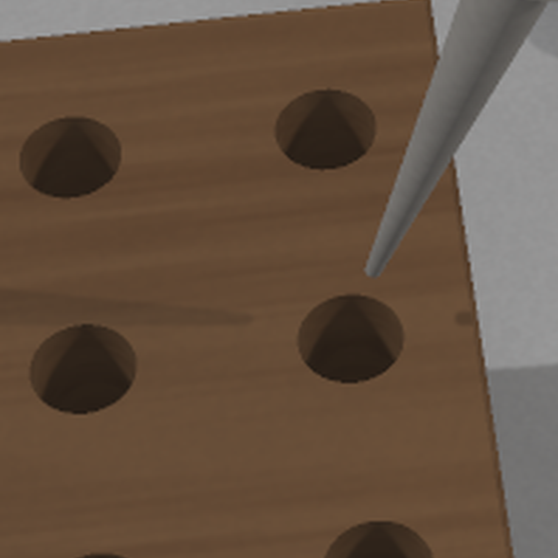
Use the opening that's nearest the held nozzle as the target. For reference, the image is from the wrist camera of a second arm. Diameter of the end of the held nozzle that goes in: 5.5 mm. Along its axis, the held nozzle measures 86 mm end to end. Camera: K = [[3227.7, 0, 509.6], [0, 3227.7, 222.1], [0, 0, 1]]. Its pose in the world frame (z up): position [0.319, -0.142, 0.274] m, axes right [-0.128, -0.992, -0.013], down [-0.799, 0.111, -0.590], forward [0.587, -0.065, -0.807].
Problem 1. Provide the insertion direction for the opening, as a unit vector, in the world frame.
[0.00, 0.00, -1.00]

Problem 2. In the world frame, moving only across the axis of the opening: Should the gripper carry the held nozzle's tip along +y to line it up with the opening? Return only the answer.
yes

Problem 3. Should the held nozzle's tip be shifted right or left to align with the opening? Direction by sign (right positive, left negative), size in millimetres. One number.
-1.9

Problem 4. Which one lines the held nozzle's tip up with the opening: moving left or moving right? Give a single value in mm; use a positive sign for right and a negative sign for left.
-1.9

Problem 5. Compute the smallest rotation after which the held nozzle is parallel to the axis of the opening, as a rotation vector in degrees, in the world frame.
[-18, 2, 0]

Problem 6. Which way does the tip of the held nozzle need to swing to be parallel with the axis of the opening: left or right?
right

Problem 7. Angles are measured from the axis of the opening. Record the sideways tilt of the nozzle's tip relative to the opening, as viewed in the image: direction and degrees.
Left, 18°

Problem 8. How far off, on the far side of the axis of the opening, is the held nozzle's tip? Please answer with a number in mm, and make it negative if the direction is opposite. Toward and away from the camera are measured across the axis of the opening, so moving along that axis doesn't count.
1.0

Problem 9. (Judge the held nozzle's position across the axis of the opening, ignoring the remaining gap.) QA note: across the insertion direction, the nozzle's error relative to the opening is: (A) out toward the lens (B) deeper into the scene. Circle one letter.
B
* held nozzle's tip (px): [372, 270]
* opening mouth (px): [350, 338]
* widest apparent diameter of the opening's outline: 107 px
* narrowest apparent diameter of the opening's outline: 88 px
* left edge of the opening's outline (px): [297, 343]
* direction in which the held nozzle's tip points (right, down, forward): [-0.30, 0.56, 0.77]
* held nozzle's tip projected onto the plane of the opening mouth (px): [377, 324]
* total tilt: 18°
